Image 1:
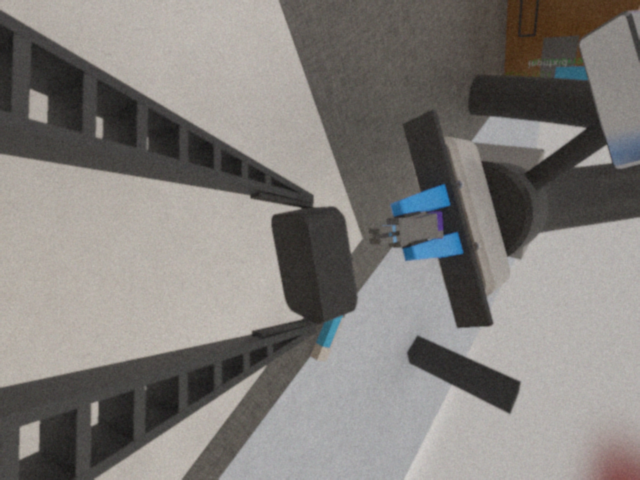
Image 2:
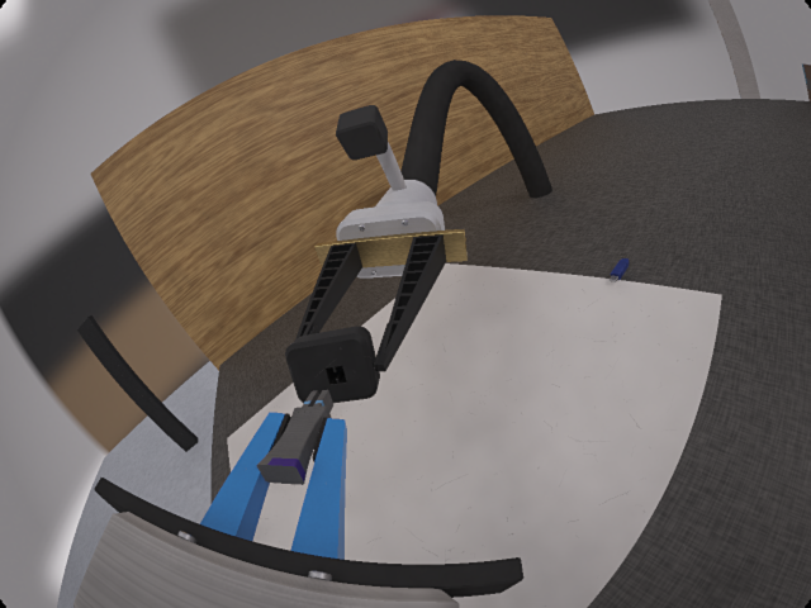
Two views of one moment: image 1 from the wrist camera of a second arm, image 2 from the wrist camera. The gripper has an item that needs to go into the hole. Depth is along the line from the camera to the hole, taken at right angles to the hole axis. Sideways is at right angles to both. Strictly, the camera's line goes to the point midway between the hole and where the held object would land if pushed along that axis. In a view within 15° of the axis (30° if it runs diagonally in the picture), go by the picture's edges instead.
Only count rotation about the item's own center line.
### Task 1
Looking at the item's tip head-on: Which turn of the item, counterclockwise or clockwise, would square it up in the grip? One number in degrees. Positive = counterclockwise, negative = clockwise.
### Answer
12

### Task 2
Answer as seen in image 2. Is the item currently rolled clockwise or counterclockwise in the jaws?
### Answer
counterclockwise

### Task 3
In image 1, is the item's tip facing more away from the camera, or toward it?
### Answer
toward
